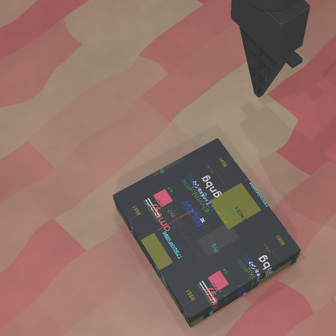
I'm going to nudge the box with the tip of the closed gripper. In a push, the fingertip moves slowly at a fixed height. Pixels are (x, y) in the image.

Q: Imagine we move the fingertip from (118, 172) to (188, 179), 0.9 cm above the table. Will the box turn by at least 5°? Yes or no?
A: Yes
